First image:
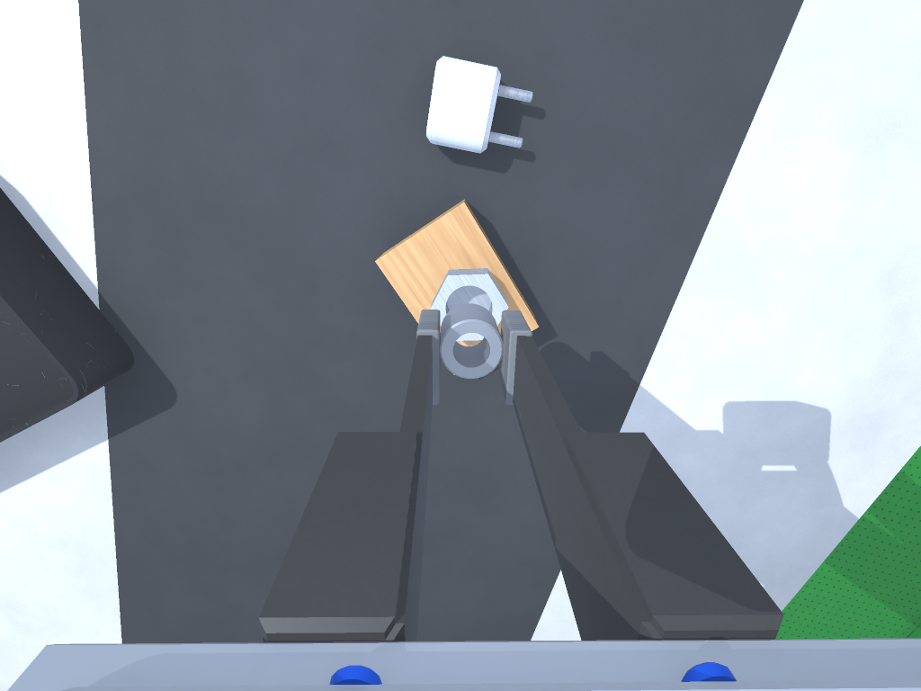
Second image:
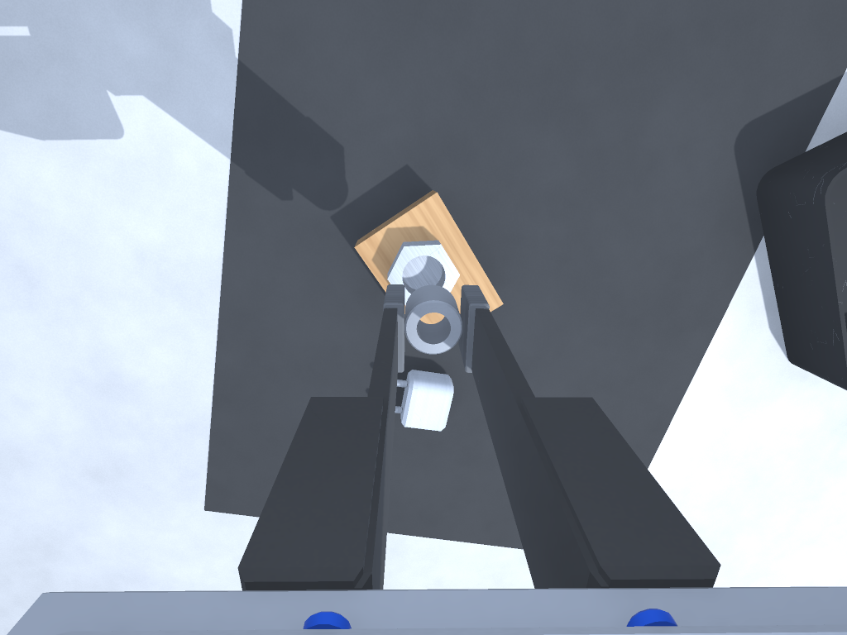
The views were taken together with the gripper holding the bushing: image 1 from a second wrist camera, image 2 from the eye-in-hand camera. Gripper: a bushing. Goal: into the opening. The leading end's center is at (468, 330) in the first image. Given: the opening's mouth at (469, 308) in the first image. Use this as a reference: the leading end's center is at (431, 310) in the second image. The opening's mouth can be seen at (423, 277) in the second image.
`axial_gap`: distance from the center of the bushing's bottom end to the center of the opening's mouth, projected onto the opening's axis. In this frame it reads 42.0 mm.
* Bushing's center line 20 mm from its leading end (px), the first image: (471, 349)
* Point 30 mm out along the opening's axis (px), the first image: (468, 329)
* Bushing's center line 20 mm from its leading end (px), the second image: (433, 327)
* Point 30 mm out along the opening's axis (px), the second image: (429, 293)
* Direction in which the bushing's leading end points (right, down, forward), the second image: [-0.02, -0.36, 0.93]
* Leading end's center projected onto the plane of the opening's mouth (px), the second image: (423, 283)
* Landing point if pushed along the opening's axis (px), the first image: (469, 301)
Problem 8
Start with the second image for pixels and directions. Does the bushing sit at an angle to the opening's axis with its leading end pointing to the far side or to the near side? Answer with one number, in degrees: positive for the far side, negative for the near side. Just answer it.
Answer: 0
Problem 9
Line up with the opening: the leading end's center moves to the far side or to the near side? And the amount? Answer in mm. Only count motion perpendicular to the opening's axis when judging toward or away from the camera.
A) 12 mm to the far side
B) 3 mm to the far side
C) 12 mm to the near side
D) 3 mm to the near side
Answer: D
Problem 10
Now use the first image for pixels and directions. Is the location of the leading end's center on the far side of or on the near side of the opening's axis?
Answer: Near side
